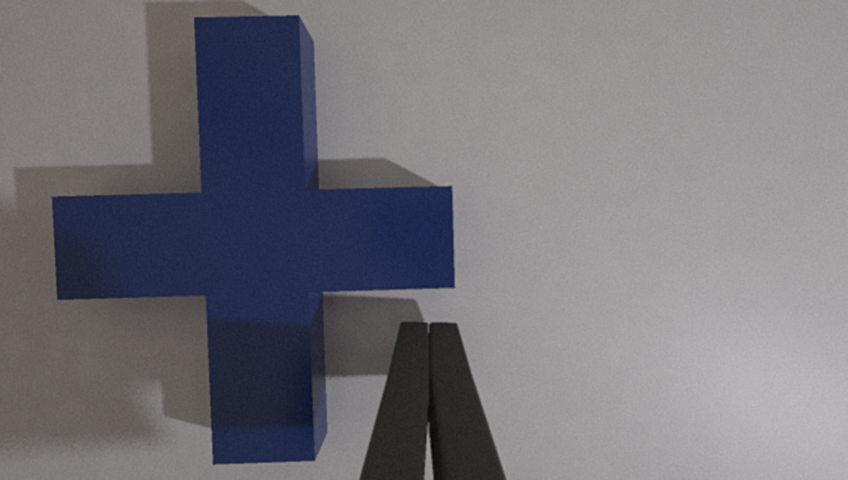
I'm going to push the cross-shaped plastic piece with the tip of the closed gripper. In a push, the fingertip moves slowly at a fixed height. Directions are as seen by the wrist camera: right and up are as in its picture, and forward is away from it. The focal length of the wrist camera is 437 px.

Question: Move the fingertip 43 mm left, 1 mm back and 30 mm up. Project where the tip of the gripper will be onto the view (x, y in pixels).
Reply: (286, 254)

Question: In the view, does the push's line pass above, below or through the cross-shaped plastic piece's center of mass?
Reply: Through it

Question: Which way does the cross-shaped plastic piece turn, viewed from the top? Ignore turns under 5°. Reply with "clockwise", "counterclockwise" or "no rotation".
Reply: no rotation
